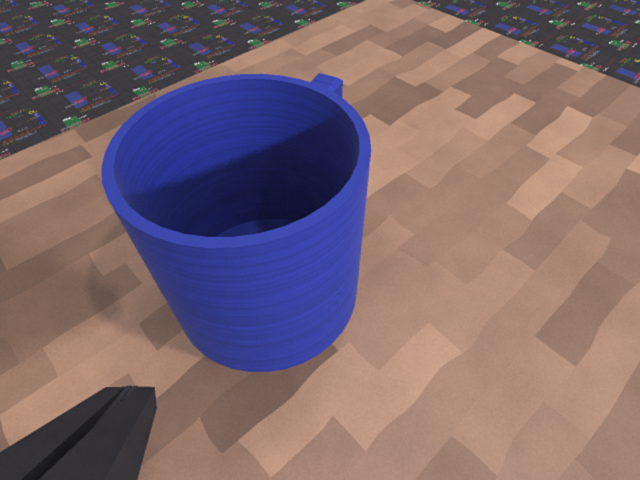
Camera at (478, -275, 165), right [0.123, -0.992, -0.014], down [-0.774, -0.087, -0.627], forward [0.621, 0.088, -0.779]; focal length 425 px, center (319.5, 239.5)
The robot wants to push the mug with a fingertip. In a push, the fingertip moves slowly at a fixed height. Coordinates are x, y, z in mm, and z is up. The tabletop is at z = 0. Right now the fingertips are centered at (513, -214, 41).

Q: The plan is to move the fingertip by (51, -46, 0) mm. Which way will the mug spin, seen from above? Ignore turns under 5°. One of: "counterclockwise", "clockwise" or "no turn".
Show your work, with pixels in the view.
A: The push goes from (133, 394) to (312, 267).
In the view, it goes mostly right.
The center of mass is at (265, 229). Projected to the push's height, it's at (263, 218).
The push's line passes below the center of mass.
Pushing right, below the center of mass, turns it counterclockwise.
Answer: counterclockwise

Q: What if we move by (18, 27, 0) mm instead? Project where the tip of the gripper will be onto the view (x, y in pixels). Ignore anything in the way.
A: (75, 329)

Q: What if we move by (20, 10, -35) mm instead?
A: (161, 369)

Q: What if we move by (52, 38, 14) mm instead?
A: (74, 217)

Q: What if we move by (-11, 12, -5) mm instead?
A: (85, 435)

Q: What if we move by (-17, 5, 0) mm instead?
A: (91, 455)

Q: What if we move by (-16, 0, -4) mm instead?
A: (117, 456)
